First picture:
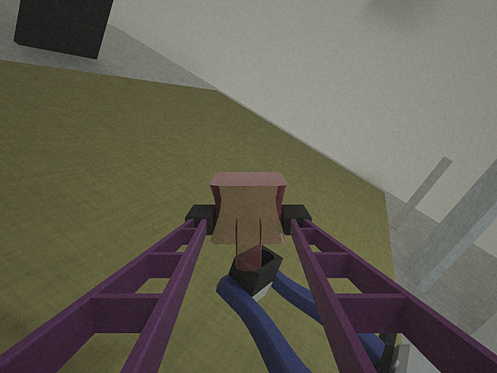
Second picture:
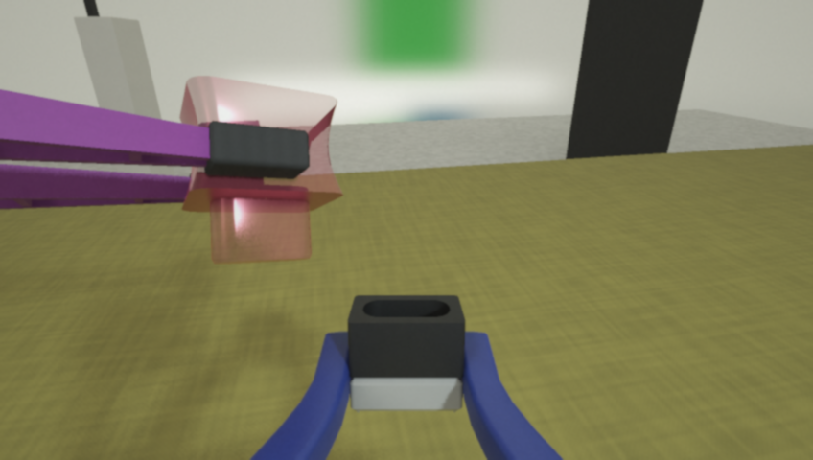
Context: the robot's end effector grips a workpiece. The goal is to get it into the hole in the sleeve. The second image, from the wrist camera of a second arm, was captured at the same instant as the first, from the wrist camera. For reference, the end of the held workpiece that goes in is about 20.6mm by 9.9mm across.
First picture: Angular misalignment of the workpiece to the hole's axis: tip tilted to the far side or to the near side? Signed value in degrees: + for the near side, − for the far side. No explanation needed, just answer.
3

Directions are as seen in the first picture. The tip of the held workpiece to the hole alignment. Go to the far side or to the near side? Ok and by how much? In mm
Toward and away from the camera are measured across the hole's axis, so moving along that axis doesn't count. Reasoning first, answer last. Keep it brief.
The first picture: tip at [248, 260], hole at [260, 257]
The second picture: tip at [263, 261], hole at [406, 308]
Let g be the gap along the axis, d the offset away from the first picture's camera, and s the offset to the right in the first picture
s ≈ -4.4 mm
In the first picture it looks -2.7 mm out along the axis: 0.88 g + 0.48 d + 0.01 s = -2.7
In the second picture it looks -30.9 mm across the axis (right is positive): 0.94 d + 0.35 s = -30.9
Solving: g = 14.0 mm, d = -31.2 mm
Answer: Far side, 31.2 mm

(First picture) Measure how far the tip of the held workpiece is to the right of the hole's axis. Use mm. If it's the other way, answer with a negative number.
-4.4

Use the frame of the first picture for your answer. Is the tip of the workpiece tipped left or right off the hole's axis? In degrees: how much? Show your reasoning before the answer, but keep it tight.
Tip at [248, 260]
30 mm back along its center line: [248, 187]
If it were straight, that would be at [274, 194]
The difference has a component of 26.7 px left
At about 2.62 px/mm, that's 26.7 / 2.62 = 10.2 mm
Its tail end leans asin(10.2 / 30) = 20° that way, so its tip points right
Answer: Right, 20 deg

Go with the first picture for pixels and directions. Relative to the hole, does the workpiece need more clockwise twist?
Yes.

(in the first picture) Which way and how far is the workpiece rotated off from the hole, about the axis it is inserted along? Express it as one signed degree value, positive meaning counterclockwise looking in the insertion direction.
+32°
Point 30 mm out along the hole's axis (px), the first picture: [280, 206]
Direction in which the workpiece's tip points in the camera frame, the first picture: [0.00, 0.98, 0.20]
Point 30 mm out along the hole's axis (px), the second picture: [406, 183]
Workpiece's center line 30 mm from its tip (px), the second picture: [258, 127]
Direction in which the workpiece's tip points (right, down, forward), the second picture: [0.07, 0.99, -0.10]
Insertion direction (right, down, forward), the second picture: [0.00, 0.97, 0.24]
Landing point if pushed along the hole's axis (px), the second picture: [268, 320]
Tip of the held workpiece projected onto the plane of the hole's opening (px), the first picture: [237, 287]

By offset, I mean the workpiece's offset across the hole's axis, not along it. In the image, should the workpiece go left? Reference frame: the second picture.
No
